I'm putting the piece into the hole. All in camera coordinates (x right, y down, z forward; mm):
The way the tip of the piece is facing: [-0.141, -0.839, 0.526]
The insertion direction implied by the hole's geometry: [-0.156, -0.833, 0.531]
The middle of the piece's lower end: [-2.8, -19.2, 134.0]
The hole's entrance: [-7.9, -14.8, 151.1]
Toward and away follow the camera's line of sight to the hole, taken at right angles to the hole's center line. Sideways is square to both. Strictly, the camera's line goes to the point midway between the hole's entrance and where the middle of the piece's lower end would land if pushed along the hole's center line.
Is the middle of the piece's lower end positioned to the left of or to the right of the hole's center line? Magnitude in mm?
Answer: Right, 5.5 mm
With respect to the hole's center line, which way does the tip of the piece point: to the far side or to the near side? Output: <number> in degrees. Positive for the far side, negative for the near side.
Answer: -0.4
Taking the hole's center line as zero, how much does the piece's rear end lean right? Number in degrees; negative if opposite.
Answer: -0.9
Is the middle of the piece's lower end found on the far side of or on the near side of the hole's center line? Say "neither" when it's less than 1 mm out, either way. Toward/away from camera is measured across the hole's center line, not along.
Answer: Near side
